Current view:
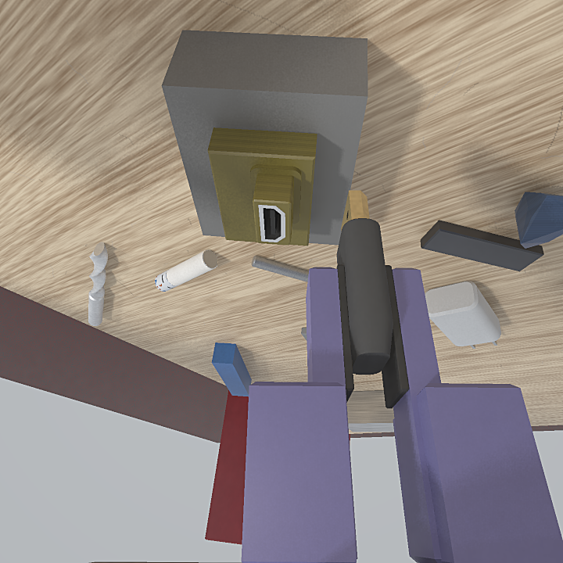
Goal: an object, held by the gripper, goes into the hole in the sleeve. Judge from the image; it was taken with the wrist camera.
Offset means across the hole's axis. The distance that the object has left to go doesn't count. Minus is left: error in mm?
20.9 mm
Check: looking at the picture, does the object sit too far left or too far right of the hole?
Too far right
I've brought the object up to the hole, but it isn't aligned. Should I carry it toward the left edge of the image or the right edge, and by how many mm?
The left edge, 20.9 mm
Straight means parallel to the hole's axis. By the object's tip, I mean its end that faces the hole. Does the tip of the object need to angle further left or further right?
Further right
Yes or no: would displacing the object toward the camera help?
No
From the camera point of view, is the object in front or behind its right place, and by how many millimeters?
In front, 17.3 mm
